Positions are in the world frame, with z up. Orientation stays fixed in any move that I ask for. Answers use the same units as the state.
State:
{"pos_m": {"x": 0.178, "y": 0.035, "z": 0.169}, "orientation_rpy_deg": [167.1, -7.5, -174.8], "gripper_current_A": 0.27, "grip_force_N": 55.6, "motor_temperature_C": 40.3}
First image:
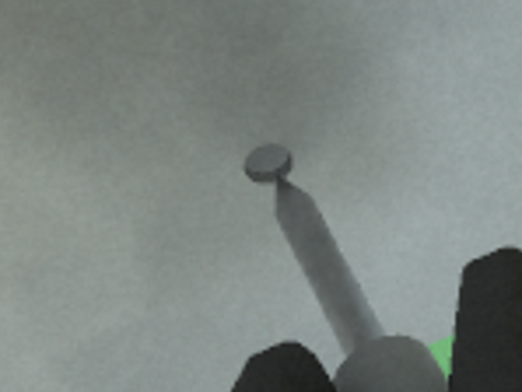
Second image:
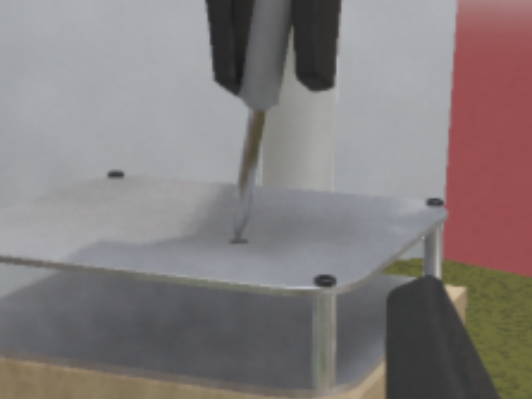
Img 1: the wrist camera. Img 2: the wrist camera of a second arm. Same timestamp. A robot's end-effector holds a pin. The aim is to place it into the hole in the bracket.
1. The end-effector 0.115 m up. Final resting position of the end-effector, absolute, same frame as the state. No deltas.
{"x": 0.178, "y": 0.035, "z": 0.284}
